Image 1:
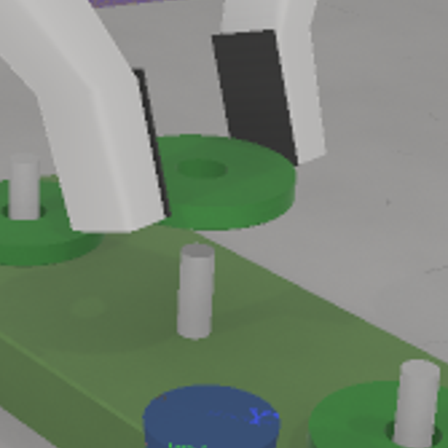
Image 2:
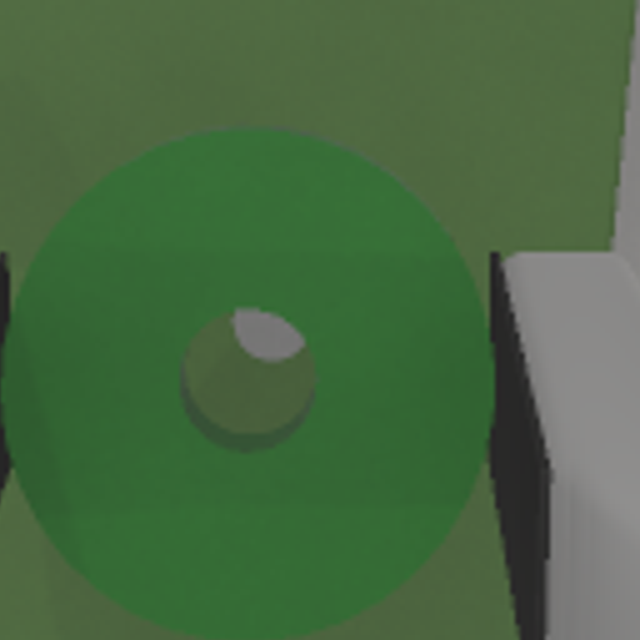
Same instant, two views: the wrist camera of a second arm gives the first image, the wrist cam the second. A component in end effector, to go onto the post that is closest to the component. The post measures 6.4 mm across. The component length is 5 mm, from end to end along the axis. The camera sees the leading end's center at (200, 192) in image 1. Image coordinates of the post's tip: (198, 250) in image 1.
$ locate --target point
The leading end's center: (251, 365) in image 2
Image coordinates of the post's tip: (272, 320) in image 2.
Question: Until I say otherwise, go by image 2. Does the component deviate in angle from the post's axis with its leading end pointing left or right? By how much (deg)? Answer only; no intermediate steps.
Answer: 0°

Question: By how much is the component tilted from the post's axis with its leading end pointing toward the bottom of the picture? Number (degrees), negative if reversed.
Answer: 0

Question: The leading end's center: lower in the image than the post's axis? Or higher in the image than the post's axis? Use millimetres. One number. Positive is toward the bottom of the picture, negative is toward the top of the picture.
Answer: +1.2

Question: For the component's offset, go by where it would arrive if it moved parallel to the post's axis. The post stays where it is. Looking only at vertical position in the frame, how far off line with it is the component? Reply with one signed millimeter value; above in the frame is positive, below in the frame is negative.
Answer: -1.2 mm

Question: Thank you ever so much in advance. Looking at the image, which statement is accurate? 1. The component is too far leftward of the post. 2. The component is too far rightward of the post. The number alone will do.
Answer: 1

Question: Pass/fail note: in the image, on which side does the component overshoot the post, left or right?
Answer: Left

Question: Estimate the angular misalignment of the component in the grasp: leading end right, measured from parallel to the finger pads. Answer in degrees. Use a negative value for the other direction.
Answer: 0

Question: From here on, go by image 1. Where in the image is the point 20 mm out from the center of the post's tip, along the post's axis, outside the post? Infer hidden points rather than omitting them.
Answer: (203, 150)

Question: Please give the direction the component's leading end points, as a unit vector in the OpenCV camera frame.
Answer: [-0.06, 0.93, 0.37]

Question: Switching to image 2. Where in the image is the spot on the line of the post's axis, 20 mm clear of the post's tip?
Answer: (261, 377)

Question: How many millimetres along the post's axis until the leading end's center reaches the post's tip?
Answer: 11.1 mm

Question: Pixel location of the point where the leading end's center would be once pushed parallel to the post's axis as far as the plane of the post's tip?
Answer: (258, 334)

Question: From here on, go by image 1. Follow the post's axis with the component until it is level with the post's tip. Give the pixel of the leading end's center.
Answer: (197, 246)
